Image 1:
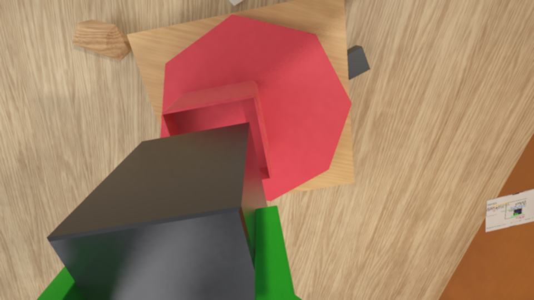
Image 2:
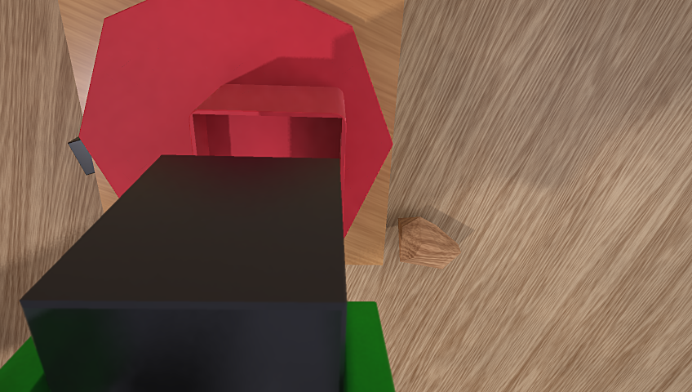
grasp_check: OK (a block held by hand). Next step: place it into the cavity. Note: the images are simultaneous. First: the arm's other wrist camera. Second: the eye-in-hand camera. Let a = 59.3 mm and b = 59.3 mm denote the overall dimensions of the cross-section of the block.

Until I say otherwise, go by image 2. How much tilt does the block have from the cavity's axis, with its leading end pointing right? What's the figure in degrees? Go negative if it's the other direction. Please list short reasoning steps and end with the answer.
Leading end at (256, 232)
50 mm back along its center line: (228, 325)
If it were straight, that would be at (227, 325)
The difference has a component of 1.3 px right
At about 3.82 px/mm, that's 1.3 / 3.82 = 0.3 mm
Its tail end leans asin(0.3 / 50) = 0° that way
Final answer: 0
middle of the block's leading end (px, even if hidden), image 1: (209, 178)
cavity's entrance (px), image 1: (219, 148)
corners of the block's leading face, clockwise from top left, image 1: (144, 141), (248, 123), (266, 210), (177, 224)
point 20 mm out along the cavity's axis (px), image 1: (215, 160)
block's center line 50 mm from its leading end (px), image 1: (191, 236)
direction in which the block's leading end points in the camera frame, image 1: [-0.02, -0.42, 0.91]
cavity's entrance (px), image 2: (270, 184)
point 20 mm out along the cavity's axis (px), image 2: (264, 203)
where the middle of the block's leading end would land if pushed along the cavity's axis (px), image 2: (271, 184)
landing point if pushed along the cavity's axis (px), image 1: (218, 148)
